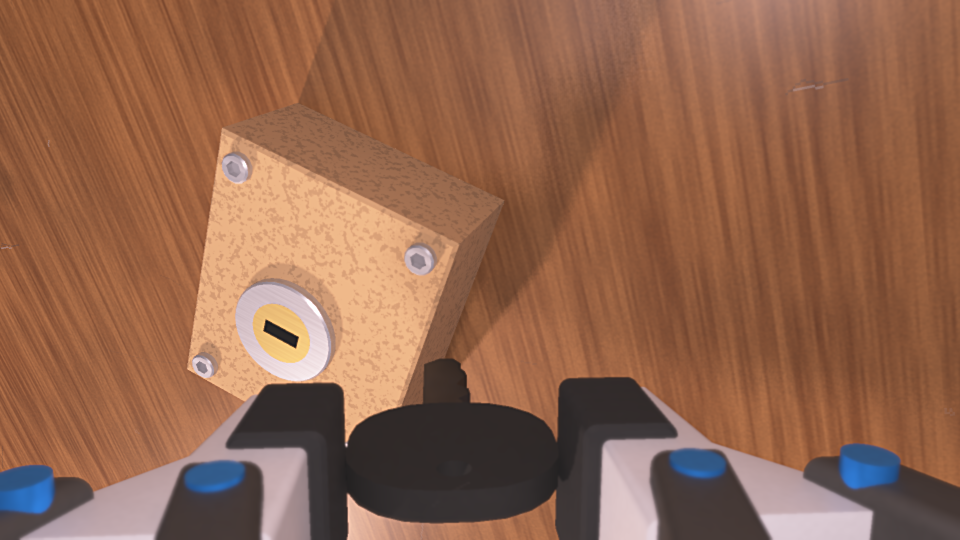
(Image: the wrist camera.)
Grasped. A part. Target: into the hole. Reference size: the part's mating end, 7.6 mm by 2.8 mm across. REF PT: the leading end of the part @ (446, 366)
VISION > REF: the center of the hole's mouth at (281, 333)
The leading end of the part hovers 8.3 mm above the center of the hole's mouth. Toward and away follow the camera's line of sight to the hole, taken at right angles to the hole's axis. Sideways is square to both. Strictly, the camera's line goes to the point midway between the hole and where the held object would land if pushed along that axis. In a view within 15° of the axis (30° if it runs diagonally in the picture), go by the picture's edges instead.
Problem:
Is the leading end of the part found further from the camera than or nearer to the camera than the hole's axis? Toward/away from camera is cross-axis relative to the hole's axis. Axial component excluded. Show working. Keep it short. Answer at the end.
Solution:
Leading end at (446, 366), hole at (281, 333)
Gap along the axis ≈ 8.3 mm
Pushed straight in, it lands at (463, 343)
Its miss has a component of 122.8 px nearer to the camera
Scale that way ≈ 3.94 px/mm
Offset = 122.8 / 3.94 = 31.2 mm
=> nearer
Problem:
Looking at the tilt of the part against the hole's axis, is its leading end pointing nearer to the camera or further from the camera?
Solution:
further
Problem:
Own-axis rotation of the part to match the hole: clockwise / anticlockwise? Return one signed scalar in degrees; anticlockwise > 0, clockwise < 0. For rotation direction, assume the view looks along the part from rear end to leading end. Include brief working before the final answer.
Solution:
Across its leading end, its midline runs from (439, 366) to (452, 365)
Matched to the hole, that would run from (440, 363) to (452, 368)
So it's rolled about 21° anticlockwise
=> -21
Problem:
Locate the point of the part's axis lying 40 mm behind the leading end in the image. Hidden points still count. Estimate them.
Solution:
(453, 472)
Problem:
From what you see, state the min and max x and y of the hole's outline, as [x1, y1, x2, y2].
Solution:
[263, 318, 299, 348]
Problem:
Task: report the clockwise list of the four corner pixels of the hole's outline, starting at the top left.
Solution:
(265, 318), (299, 336), (296, 348), (263, 331)
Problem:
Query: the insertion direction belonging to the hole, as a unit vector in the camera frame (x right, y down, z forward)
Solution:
[0.34, -0.39, 0.86]
